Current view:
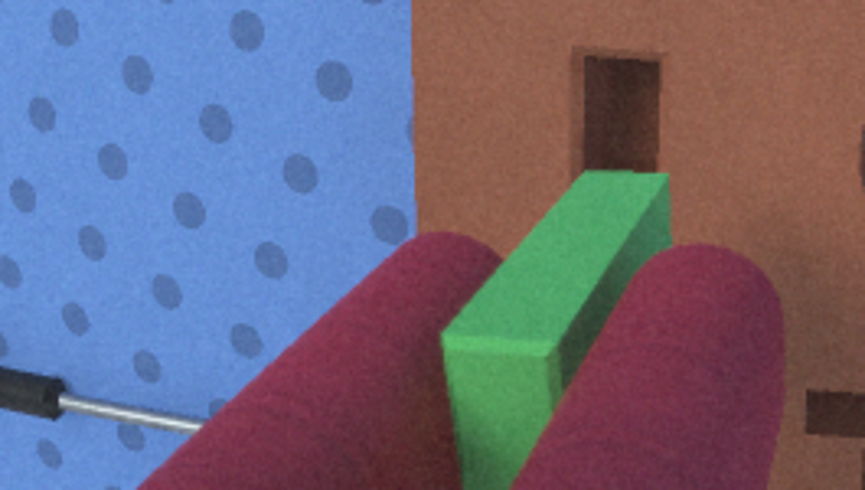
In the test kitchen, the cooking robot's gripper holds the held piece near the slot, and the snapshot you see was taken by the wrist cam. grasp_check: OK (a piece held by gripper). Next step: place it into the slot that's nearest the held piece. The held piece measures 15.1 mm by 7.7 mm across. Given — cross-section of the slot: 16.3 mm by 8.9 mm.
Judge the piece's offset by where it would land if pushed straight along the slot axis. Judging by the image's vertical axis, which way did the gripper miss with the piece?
Down
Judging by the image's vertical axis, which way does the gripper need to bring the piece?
Up
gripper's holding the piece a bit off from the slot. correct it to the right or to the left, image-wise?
to the left
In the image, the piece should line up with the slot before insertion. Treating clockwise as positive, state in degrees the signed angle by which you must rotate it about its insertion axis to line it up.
+3°
